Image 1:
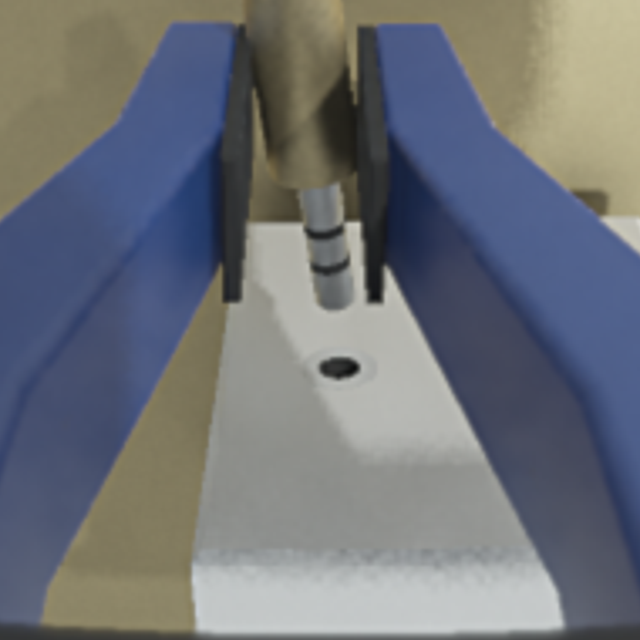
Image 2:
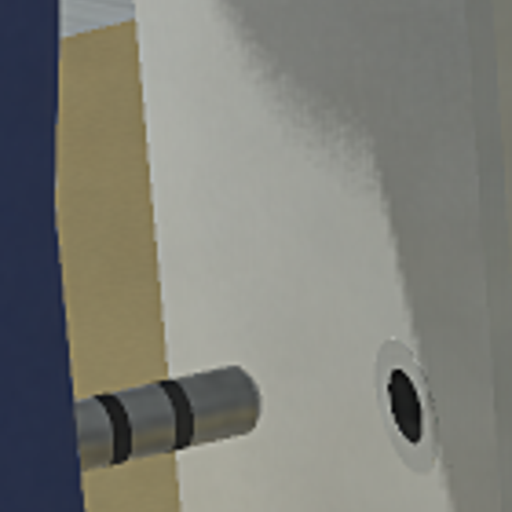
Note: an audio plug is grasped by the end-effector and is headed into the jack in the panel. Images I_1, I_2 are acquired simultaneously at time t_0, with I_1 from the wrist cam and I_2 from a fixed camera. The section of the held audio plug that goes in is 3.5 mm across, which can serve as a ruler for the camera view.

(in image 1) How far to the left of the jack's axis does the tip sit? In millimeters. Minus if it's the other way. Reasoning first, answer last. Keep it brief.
Tip at (336, 303), jack at (339, 368)
Gap along the axis ≈ 8.6 mm
Pushed straight in, it lands at (337, 384)
Its miss has a component of 2.0 px left
Scale that way ≈ 11.15 px/mm
Offset = 2.0 / 11.15 = 0.2 mm
So: +0.2

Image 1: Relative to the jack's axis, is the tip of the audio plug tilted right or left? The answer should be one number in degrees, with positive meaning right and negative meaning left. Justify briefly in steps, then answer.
Tip at (336, 303)
20 mm back along its center line: (305, 100)
If it were straight, that would be at (332, 91)
The difference has a component of 26.8 px left
At about 12.48 px/mm, that's 26.8 / 12.48 = 2.1 mm
Its back end leans asin(2.1 / 20) = 6° that way, so its tip points right
So: +6

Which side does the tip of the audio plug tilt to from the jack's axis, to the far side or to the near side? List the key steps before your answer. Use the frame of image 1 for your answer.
If it were straight, the audio plug would be seen about 58° from end-on
It's seen about 55° from end-on
Its back end leans 58 - 55 = 3° to the near side, so its tip points to the far side
So: Far side

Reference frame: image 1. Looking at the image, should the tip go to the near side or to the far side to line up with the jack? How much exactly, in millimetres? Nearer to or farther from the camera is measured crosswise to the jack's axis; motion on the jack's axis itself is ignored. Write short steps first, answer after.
Image 1: tip at (336, 303), jack at (339, 368)
Image 2: tip at (249, 397), jack at (406, 406)
Let g be the gap along the axis, d the offset away from image 1's camera, and s the offset to the right in image 1
s ≈ -0.2 mm
In image 1 it looks 5.6 mm out along the axis: 0.83 g + 0.56 d = 5.6
In image 2 it looks -2.3 mm across the axis (down is positive): 0.91 d - 0.41 s = -2.3
Solving: g = 8.5 mm, d = -2.6 mm
So: 2.6 mm to the far side
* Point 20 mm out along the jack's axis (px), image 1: (335, 172)
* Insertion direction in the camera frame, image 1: [0.01, 0.95, 0.30]
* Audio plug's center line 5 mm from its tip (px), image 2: (162, 417)
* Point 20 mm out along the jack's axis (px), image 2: (43, 497)
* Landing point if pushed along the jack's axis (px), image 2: (403, 358)

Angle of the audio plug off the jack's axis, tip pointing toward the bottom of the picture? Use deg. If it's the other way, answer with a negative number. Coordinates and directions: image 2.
+1
